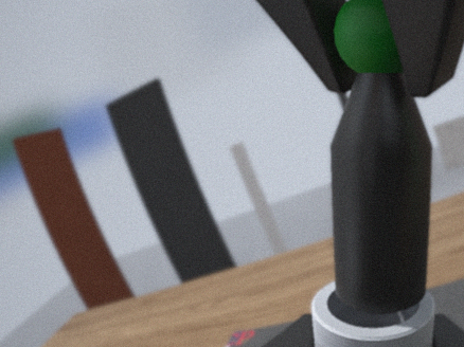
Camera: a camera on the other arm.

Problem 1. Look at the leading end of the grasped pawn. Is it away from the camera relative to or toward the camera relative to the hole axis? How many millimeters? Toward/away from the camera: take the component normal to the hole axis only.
1 mm away
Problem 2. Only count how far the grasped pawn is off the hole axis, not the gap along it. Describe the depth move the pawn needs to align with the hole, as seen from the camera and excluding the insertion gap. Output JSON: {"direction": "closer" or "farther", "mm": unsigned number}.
{"direction": "closer", "mm": 1}
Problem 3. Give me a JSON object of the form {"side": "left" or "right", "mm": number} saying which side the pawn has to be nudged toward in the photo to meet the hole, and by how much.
{"side": "left", "mm": 1}
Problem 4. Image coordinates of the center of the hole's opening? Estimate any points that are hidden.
(373, 301)
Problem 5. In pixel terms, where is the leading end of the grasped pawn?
(380, 290)
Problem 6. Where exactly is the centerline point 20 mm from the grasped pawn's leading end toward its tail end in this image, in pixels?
(381, 166)
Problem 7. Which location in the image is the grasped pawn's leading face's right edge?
(422, 290)
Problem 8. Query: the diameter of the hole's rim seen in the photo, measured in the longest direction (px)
93
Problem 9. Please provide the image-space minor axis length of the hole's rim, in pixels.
49
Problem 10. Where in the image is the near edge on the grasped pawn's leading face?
(381, 314)
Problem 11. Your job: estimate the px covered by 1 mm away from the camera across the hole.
3.4
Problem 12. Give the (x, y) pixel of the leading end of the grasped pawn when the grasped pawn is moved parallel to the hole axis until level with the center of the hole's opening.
(380, 297)
